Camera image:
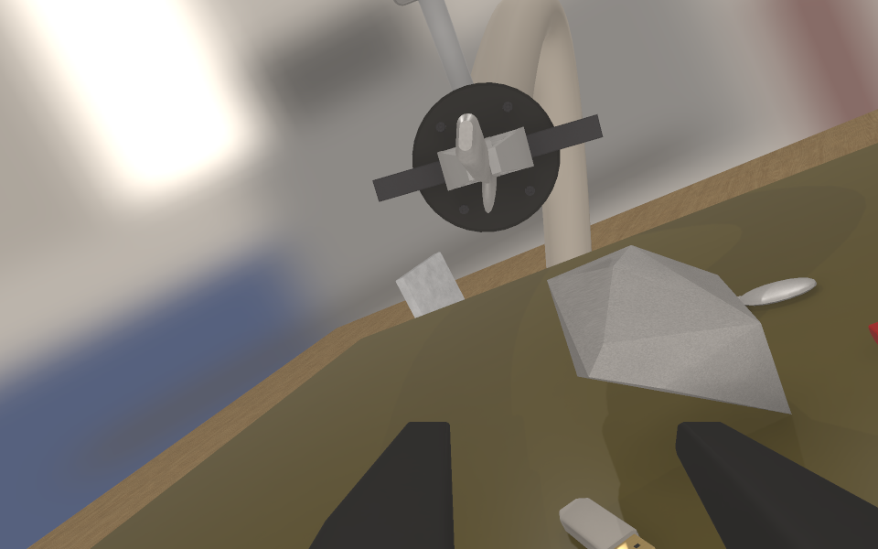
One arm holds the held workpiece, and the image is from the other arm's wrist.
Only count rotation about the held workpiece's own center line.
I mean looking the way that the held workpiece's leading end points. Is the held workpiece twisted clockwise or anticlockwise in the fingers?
anticlockwise
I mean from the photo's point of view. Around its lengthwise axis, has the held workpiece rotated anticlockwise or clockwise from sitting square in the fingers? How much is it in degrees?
clockwise, 18.1 degrees
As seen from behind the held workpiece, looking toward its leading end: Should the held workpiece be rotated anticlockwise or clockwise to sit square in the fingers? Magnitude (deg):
clockwise, 18.1 degrees
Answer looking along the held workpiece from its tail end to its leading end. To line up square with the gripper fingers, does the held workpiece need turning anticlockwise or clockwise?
clockwise
